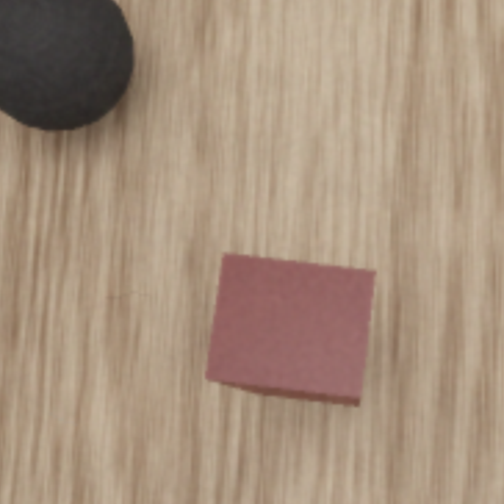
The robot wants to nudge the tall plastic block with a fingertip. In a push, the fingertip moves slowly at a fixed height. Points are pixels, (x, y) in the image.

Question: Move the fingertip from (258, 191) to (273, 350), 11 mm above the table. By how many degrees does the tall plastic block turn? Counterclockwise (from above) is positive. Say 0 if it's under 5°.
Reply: 38
